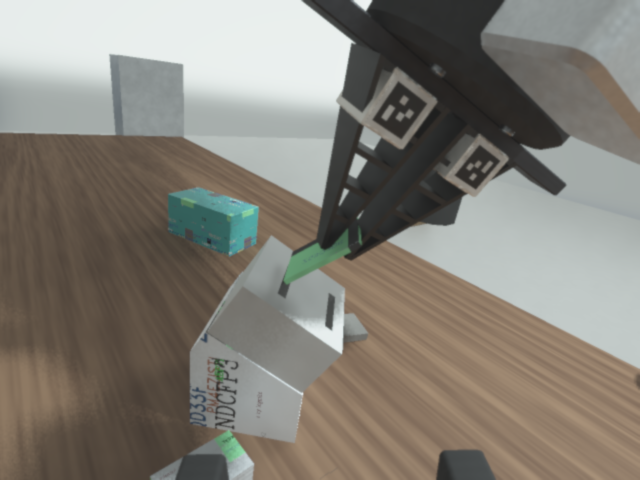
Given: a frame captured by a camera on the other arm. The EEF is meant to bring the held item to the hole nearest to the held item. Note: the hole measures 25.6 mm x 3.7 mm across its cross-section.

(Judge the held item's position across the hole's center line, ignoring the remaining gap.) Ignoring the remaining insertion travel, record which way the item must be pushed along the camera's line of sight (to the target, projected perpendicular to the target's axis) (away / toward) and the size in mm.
Away, 1.5 mm
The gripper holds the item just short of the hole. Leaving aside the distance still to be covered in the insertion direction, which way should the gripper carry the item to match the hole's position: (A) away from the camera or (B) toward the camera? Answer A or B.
A
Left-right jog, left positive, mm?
-2.6 mm
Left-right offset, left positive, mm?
2.6 mm
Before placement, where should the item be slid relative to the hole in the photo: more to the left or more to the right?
It should be slid more to the right.
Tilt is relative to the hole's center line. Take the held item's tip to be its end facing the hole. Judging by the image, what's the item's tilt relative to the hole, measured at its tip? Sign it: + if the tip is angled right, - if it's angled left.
-21°
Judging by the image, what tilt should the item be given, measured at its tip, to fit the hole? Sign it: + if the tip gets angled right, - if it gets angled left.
21°
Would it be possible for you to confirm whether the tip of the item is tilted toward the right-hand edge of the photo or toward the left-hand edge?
It is tilted toward the left-hand edge.
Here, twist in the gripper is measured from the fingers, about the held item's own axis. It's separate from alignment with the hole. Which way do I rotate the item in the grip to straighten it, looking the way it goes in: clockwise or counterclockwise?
counterclockwise
